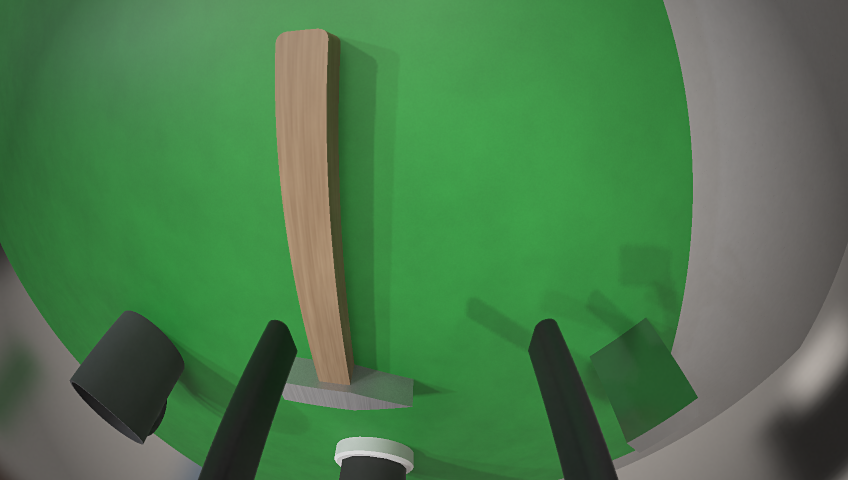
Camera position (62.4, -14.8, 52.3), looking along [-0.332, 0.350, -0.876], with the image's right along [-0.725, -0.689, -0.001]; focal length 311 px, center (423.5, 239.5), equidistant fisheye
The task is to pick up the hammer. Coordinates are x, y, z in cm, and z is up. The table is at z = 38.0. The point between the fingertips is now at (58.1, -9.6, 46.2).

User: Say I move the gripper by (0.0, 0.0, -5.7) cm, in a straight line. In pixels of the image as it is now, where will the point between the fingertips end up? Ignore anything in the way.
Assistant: (414, 244)

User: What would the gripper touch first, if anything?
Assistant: Nothing

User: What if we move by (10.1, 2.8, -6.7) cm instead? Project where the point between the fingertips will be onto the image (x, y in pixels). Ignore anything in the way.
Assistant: (219, 144)

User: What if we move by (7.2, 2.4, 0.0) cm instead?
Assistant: (175, 243)
